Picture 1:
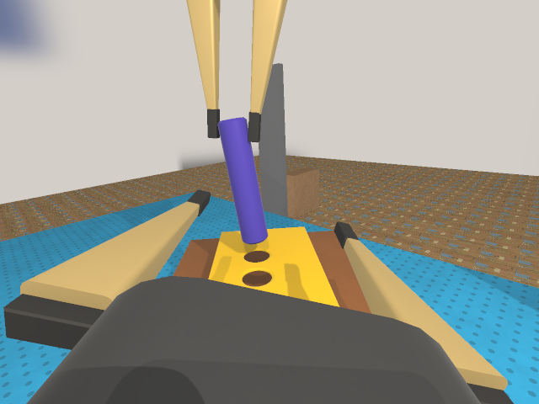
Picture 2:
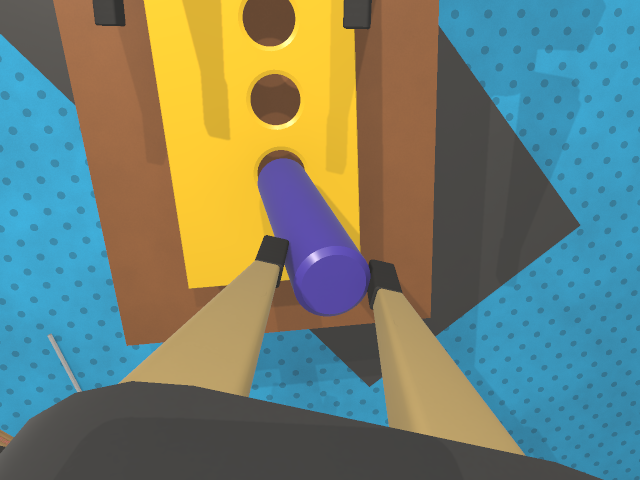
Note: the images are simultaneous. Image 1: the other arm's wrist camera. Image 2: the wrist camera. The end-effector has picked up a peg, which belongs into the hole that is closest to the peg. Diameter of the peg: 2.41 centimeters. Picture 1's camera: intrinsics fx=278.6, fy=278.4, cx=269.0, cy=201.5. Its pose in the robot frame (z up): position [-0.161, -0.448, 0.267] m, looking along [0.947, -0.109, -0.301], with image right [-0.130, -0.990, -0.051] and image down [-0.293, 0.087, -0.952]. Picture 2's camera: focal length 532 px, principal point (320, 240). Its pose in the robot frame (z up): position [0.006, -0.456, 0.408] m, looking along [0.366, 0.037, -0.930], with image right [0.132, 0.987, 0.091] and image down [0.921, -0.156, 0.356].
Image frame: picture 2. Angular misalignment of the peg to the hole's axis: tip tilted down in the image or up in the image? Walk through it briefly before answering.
Tip at (282, 181)
50 mm back along its center line: (300, 218)
If it were straight, that would be at (285, 214)
The difference has a component of 5.0 px down in the image
At about 2.4 px/mm, that's 5.0 / 2.4 = 2.1 mm
Its rear end leans asin(2.1 / 50) = 2° that way, so its tip points up in the image
Answer: Up
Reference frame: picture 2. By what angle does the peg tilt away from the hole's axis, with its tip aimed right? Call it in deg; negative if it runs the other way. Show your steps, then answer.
Tip at (282, 181)
50 mm back along its center line: (300, 218)
If it were straight, that would be at (285, 214)
The difference has a component of 15.0 px right
At about 2.53 px/mm, that's 15.0 / 2.53 = 5.9 mm
Its rear end leans asin(5.9 / 50) = 7° that way, so its tip points left
Answer: -7
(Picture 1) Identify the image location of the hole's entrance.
(256, 254)
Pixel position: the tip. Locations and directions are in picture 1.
(255, 239)
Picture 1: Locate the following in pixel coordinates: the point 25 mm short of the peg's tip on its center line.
(250, 213)
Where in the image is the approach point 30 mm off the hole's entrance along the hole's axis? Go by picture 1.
(254, 225)
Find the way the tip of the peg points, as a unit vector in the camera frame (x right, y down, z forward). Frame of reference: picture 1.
[0.17, 0.95, 0.26]
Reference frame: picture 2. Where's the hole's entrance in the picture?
(281, 174)
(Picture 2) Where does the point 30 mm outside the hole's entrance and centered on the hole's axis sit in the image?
(283, 189)
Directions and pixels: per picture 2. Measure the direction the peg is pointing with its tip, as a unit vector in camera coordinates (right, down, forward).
[-0.21, -0.39, 0.90]
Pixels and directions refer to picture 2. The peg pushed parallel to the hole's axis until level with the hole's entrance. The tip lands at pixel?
(281, 173)
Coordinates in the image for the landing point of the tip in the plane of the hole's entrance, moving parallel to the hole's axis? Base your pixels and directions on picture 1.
(256, 254)
